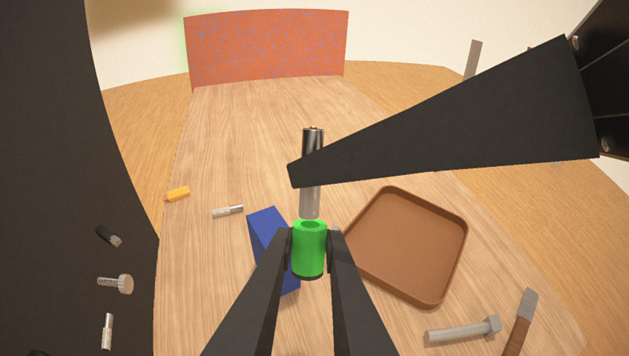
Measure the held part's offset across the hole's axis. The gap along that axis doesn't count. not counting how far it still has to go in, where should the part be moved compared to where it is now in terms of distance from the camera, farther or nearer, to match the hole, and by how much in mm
farther, 15.8 mm
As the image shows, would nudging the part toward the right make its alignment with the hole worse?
No
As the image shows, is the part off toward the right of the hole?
No
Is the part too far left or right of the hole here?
left
